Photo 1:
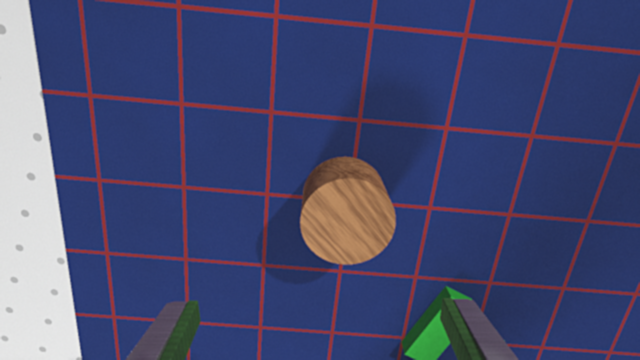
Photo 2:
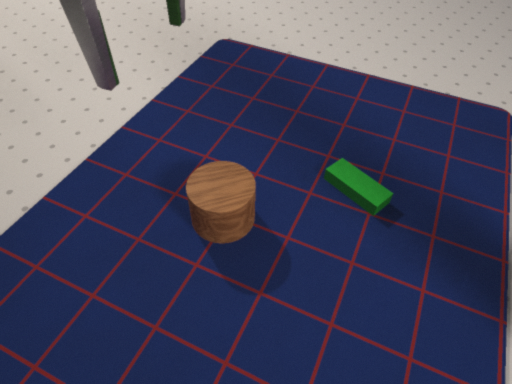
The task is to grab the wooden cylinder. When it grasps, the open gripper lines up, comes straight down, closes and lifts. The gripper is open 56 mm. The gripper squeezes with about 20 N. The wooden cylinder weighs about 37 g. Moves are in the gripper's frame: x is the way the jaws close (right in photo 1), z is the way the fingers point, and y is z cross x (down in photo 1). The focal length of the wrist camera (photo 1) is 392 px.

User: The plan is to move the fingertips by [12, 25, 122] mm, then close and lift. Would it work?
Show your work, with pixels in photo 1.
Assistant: Open fingertips: [290, 201] and [393, 200]
Their height above the table: 12 mm
Way in: clear.
The fingers overlap it by 23 mm from their tips.
Width at the pads: 46 mm
Once gripped, the pads press on it head-on.
Weight: about 37 g
Center of mass: [345, 208], 2 mm horizontally from the middle of where it's gripped
The pads can hold that.
Answer: Yes.
